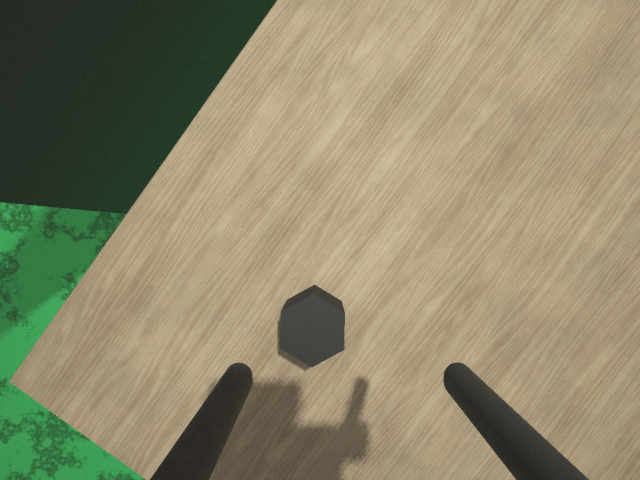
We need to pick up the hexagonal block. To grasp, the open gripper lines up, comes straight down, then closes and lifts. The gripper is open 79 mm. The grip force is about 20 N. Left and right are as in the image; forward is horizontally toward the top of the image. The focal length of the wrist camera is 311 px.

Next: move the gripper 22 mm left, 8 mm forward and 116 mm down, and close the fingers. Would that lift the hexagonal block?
No.
